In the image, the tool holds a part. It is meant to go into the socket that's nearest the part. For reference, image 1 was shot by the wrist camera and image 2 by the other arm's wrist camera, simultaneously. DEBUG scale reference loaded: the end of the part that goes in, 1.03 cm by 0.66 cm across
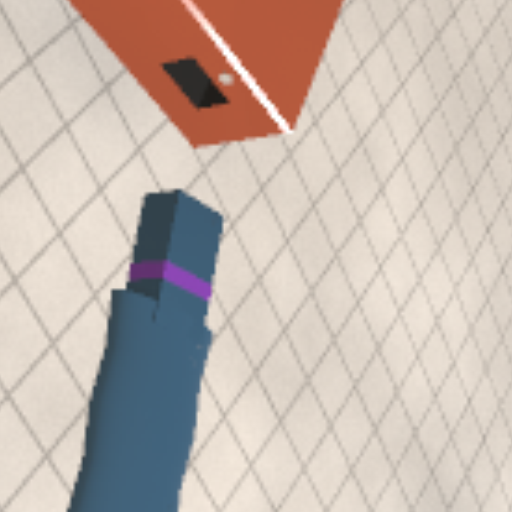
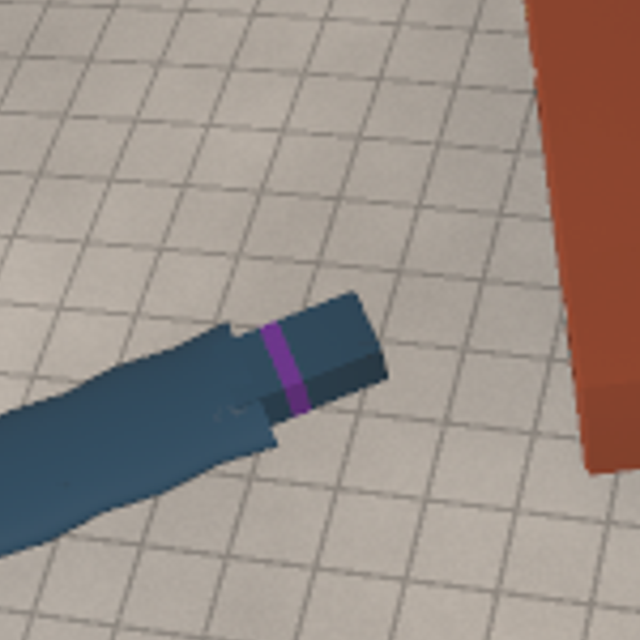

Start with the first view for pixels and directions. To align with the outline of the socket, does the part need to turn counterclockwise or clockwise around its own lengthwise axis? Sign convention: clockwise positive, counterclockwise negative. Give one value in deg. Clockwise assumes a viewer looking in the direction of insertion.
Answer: 0
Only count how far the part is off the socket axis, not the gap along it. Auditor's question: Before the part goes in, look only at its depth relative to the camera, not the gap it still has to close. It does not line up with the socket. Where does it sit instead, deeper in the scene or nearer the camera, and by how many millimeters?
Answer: Nearer the camera, 5.5 mm
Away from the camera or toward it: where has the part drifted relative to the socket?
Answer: Toward it
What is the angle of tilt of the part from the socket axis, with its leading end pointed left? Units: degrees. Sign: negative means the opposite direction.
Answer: 13
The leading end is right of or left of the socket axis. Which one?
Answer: right
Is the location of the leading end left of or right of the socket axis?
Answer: right
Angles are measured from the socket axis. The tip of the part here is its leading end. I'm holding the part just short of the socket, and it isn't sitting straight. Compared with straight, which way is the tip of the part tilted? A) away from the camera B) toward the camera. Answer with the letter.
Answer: B
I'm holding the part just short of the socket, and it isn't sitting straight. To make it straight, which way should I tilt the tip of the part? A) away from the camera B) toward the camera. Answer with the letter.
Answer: A
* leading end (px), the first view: [185, 204]
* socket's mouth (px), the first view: [195, 83]
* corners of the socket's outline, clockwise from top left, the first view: [159, 64], [193, 56], [230, 102], [196, 109]
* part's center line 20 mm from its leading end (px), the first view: [159, 338]
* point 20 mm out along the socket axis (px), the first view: [149, 181]
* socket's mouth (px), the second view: [568, 339]
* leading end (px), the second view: [372, 334]
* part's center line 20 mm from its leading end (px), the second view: [224, 393]
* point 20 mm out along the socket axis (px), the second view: [415, 359]
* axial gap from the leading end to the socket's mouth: 24.6 mm
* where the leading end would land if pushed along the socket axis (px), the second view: [566, 309]
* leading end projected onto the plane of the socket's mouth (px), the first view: [239, 80]
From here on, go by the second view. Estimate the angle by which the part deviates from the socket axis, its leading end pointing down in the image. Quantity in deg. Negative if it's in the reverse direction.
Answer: -14
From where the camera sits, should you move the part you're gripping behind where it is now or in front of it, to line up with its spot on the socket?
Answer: Behind
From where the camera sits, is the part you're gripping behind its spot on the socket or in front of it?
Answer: In front
